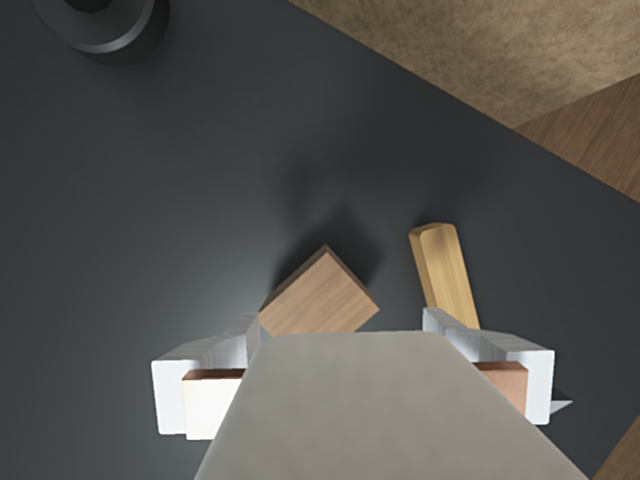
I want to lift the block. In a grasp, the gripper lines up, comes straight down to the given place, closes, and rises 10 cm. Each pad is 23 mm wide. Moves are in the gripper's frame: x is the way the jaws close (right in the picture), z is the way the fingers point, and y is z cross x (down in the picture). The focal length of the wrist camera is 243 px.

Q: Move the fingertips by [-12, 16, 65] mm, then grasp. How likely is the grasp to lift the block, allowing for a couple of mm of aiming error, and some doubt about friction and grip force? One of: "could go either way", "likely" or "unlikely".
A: unlikely

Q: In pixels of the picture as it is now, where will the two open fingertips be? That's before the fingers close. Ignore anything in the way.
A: [265, 312] and [375, 309]

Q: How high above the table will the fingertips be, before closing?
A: 10 mm
